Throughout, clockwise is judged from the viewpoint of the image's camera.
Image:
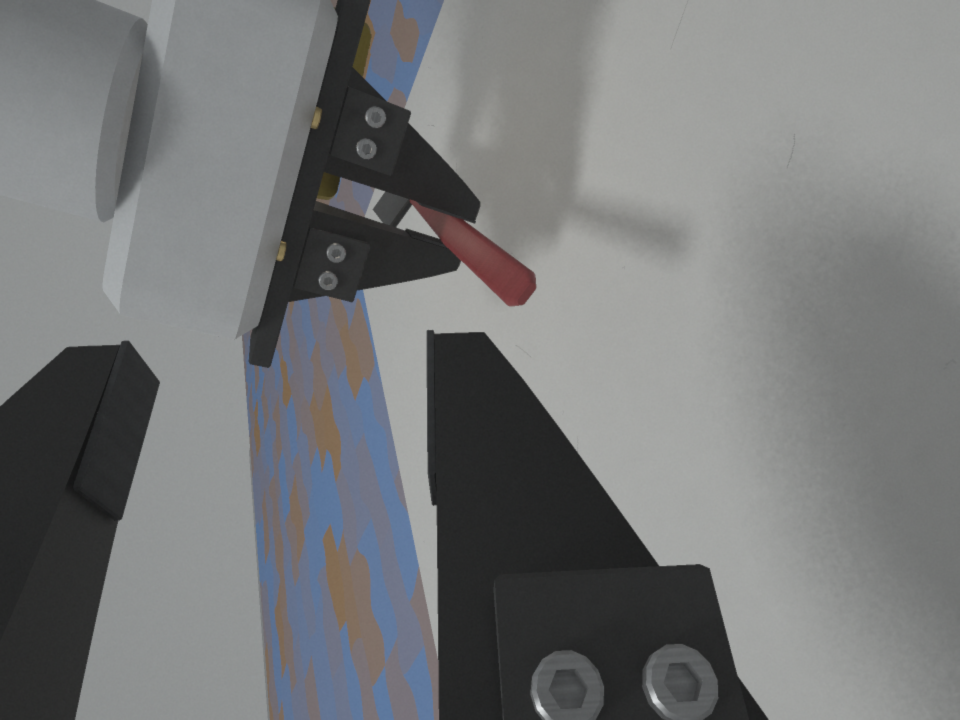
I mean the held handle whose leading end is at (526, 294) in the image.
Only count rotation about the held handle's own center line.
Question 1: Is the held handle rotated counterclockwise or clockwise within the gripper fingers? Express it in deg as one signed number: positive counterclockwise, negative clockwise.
-18
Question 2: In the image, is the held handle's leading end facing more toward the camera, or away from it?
Toward
